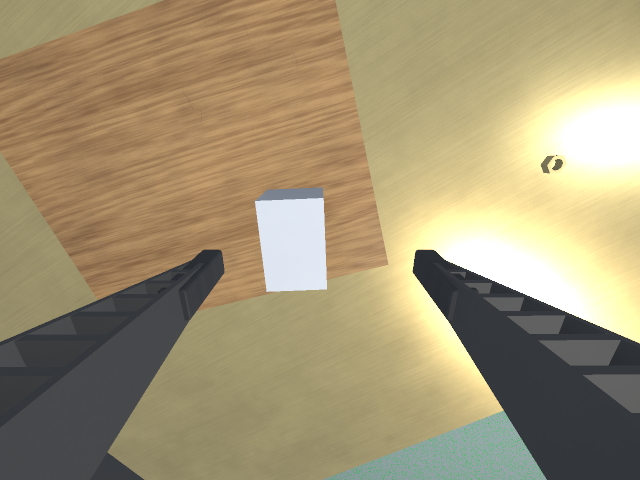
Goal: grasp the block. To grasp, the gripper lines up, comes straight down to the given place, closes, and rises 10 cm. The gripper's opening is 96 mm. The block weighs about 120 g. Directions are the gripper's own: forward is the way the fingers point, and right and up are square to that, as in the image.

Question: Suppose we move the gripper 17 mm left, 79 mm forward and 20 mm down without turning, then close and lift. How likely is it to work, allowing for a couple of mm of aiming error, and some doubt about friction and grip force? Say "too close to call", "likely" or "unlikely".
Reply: likely
